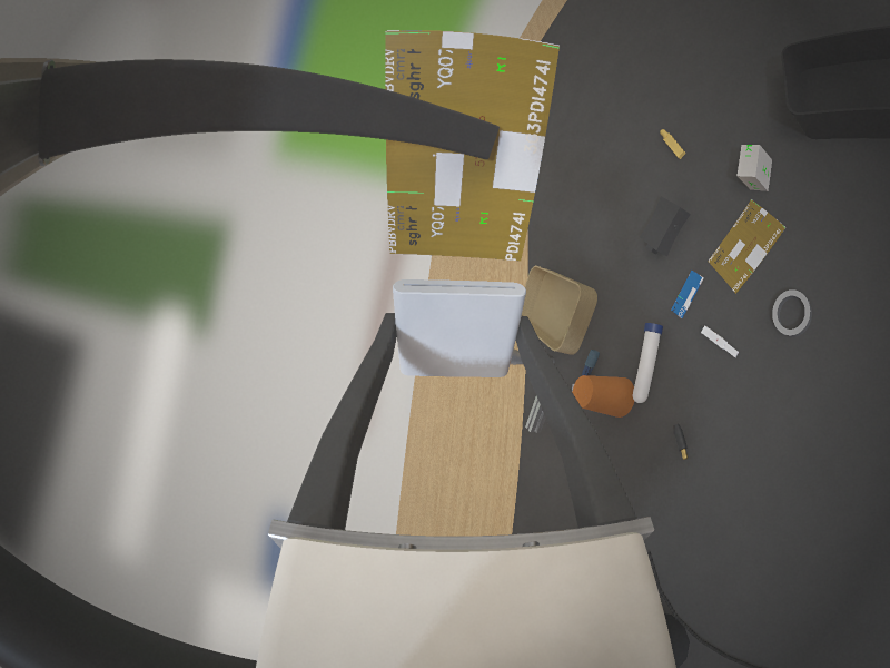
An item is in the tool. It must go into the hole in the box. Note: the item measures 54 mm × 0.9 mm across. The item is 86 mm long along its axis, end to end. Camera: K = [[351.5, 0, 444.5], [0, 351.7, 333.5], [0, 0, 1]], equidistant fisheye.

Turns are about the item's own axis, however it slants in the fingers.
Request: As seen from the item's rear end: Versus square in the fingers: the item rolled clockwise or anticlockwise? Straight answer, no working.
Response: clockwise
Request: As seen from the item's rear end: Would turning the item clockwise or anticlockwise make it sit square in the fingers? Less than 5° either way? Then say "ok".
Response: anticlockwise
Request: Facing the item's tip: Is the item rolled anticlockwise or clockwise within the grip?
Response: anticlockwise
